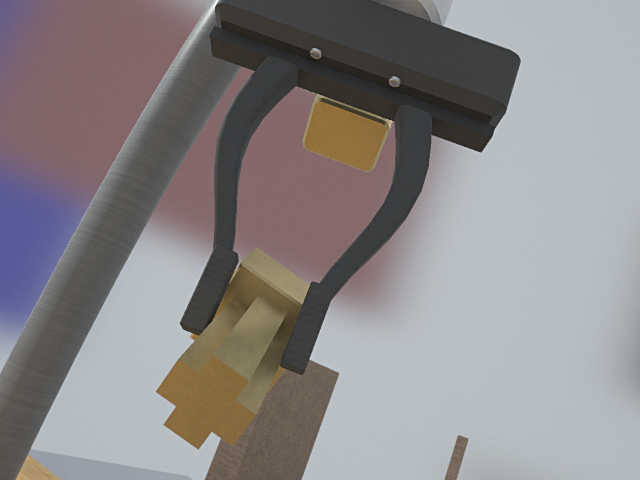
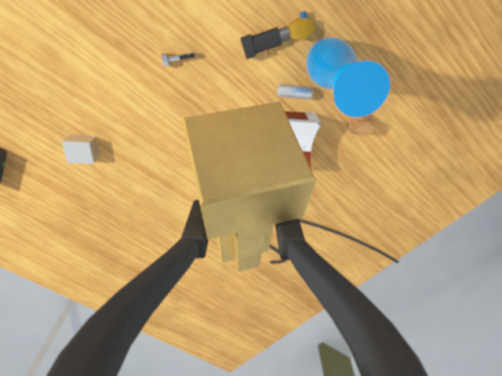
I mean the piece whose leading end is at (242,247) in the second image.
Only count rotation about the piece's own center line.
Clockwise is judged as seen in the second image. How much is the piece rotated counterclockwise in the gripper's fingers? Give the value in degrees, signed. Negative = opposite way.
16
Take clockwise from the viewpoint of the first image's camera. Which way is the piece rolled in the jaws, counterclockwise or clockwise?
clockwise
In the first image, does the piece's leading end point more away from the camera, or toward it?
toward
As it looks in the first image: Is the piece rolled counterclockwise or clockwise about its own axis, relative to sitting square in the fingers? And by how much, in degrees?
clockwise, 16 deg
